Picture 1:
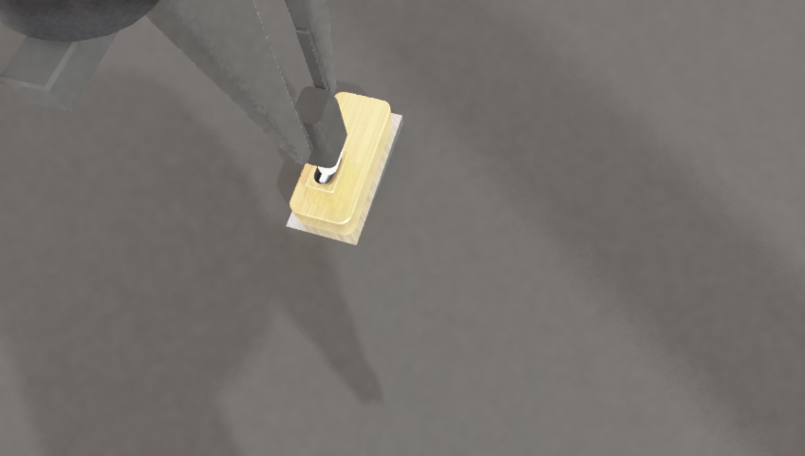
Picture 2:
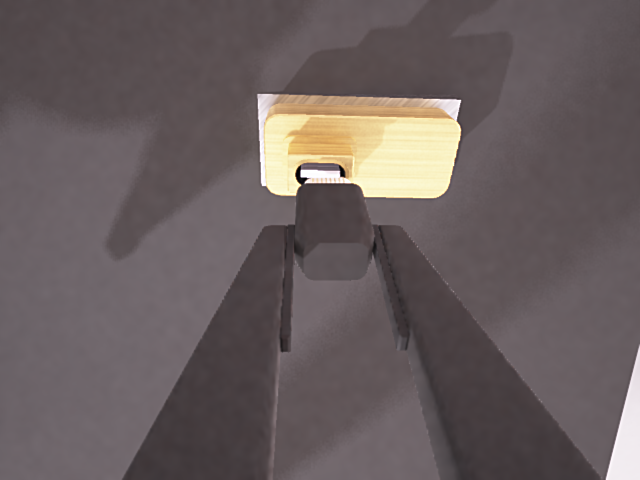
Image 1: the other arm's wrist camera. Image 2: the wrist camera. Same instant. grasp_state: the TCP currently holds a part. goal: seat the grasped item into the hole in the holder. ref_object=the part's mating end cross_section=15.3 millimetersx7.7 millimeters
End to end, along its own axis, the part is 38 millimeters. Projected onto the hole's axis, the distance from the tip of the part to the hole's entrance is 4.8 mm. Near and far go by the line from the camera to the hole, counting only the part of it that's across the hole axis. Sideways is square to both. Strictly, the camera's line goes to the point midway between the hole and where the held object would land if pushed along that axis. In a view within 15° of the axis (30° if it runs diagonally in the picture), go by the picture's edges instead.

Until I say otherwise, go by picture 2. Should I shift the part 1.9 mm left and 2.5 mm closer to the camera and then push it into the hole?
Yes. It's already straight, so go ahead.
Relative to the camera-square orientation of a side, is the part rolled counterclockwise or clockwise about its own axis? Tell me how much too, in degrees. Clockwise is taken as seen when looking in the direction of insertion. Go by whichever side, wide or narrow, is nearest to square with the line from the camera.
7° clockwise
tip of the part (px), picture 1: (331, 159)
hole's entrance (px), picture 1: (326, 167)
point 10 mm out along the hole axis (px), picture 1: (321, 156)
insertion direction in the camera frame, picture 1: [0.06, 0.37, 0.93]
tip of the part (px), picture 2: (327, 188)
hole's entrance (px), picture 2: (320, 175)
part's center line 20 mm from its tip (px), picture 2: (331, 221)
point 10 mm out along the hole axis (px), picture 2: (321, 189)
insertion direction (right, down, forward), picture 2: [-0.03, -0.55, 0.84]
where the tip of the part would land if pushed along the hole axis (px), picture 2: (326, 181)
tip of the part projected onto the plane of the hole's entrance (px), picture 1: (333, 164)
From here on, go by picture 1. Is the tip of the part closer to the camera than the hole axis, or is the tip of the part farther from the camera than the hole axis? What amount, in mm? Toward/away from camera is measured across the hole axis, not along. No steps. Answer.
0.3 mm farther
